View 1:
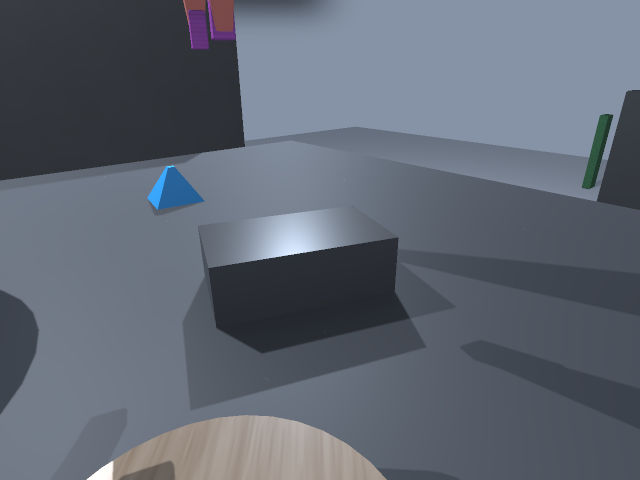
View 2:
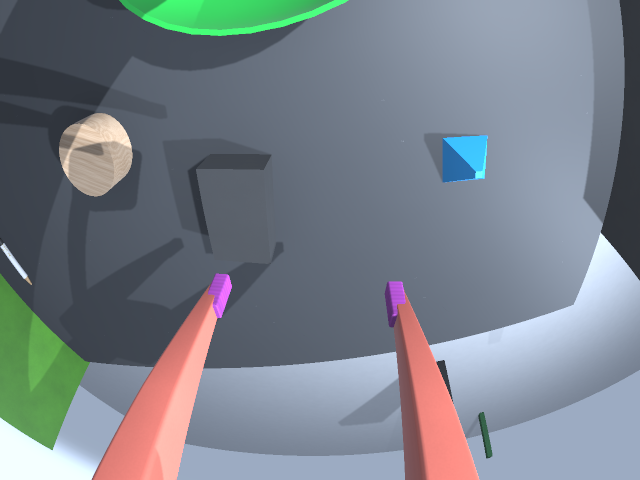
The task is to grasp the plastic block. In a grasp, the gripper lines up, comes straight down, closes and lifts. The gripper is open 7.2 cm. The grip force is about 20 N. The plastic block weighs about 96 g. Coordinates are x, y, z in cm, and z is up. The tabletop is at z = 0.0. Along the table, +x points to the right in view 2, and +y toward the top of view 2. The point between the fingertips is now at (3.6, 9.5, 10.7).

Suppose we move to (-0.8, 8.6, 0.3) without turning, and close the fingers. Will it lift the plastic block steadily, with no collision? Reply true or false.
false

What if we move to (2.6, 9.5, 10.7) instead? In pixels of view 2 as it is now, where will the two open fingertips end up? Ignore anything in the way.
(212, 279) and (365, 287)

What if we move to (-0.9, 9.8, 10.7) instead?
(150, 270) and (287, 279)

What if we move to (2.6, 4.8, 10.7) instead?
(232, 335) and (355, 343)

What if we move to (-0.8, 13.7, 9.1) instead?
(142, 185) and (287, 183)
